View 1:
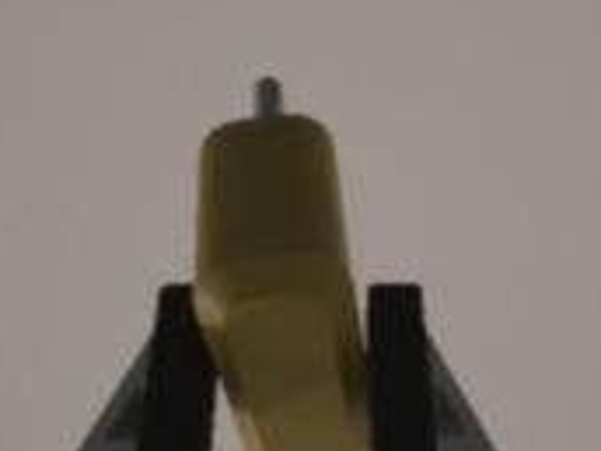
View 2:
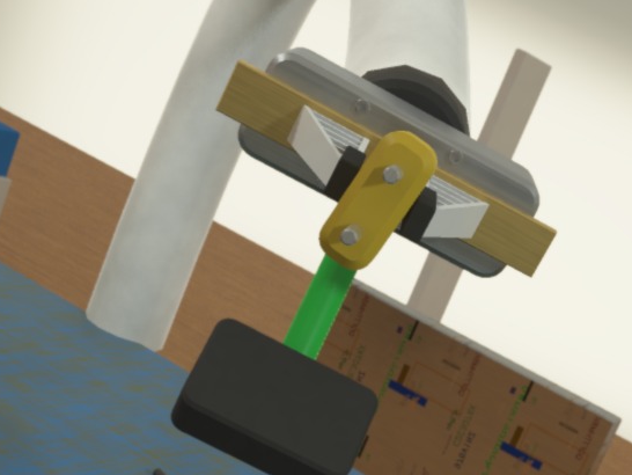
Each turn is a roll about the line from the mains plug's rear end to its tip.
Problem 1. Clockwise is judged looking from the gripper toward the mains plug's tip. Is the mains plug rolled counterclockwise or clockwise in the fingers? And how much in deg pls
counterclockwise, 7°

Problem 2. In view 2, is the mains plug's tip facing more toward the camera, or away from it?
toward
